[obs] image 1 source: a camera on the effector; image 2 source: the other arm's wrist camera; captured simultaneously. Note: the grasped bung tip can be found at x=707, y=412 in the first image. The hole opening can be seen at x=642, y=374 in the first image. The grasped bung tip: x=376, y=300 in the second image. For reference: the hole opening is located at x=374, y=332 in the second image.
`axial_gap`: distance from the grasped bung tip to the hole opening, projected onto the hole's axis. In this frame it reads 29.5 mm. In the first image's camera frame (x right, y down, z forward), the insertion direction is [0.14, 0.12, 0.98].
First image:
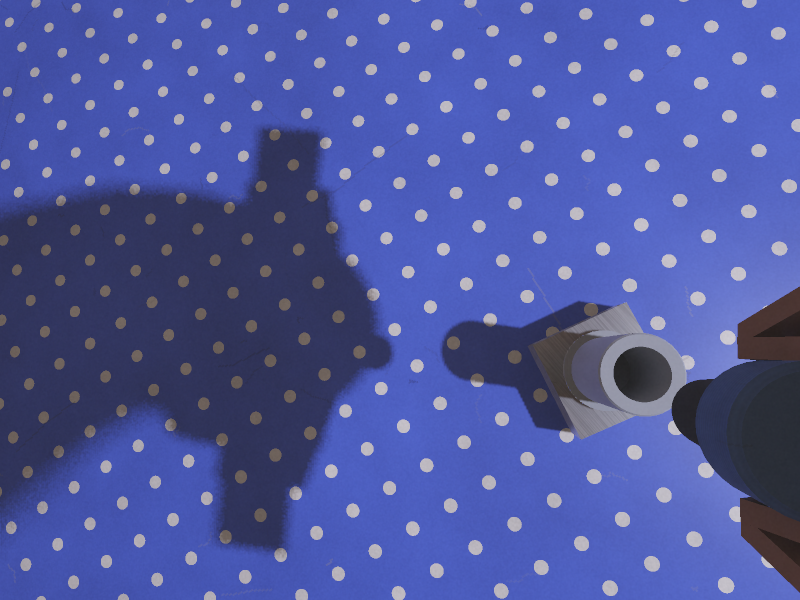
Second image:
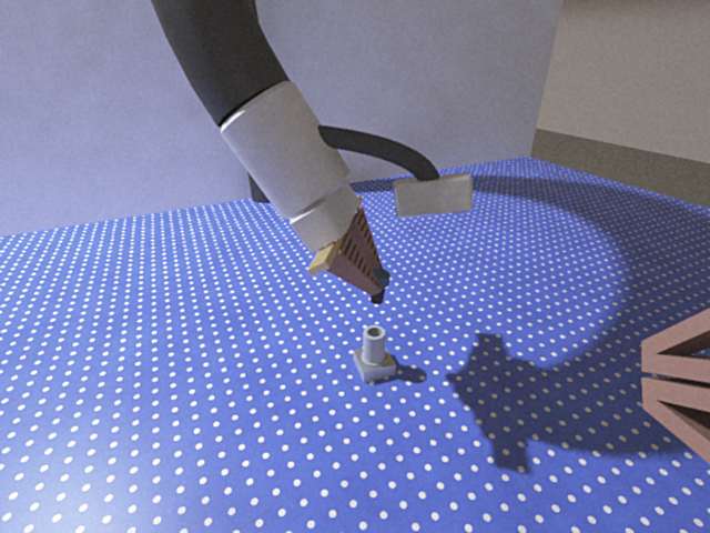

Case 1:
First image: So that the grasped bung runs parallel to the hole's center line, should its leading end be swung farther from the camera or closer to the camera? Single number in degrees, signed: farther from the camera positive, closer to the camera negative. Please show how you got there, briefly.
If it were straight, the grasped bung would be seen about 26° from end-on
It's seen about 22° from end-on
Its back end leans 26 - 22 = 4° closer to the camera, so its leading end points farther from the camera
=> -4
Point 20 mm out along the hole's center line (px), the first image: x=684, y=378
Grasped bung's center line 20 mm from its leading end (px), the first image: x=781, y=432
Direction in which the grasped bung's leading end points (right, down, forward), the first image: [0.21, 0.12, 0.97]
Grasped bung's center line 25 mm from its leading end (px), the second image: x=379, y=275
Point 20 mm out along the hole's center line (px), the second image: x=374, y=313
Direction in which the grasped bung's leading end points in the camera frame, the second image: [-0.06, 0.86, 0.51]
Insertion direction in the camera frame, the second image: [0.01, 0.87, 0.50]
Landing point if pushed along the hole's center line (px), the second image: x=376, y=328
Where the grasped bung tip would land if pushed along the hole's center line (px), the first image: x=639, y=396

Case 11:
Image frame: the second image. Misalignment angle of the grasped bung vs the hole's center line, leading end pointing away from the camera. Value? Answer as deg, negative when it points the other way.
0
